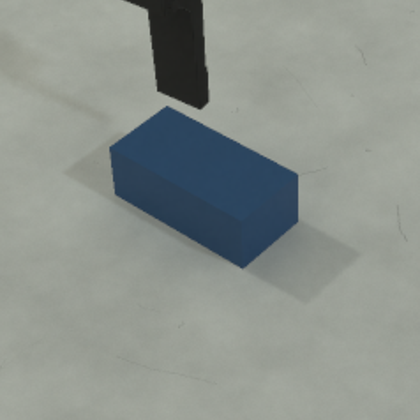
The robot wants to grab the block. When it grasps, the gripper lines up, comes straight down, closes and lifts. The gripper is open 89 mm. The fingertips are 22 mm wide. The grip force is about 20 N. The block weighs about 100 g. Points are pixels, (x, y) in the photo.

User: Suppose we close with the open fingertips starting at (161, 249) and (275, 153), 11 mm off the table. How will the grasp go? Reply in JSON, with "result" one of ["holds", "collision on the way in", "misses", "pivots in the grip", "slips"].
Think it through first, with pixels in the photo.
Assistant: Way in: clear.
The fingers overlap it by 20 mm from their tips.
Width at the pads: 42 mm
Once gripped, the pads press on it head-on.
Weight: about 100 g
Center of mass: (203, 184), 10 mm horizontally from the middle of where it's gripped
The pads can hold that.
Answer: {"result": "holds"}
